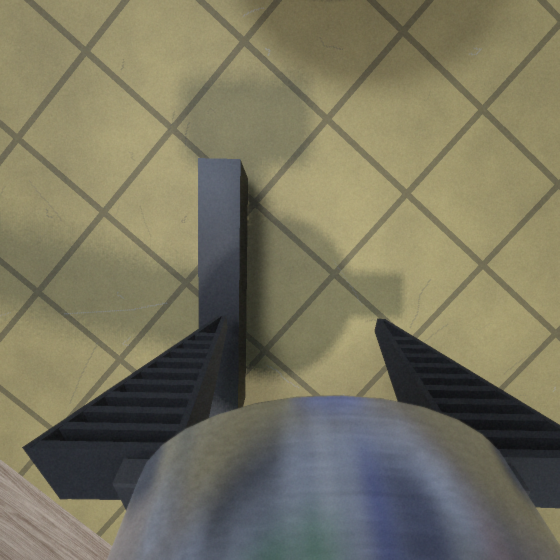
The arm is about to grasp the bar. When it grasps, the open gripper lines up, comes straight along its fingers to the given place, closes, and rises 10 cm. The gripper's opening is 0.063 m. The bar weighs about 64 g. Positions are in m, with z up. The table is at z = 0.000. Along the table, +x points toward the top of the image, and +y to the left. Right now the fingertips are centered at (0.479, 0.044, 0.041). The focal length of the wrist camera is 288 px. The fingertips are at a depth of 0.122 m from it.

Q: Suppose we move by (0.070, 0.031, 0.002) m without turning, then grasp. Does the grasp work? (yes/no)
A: no

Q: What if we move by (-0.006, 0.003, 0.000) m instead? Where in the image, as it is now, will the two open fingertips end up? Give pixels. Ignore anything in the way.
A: (219, 334) and (368, 337)
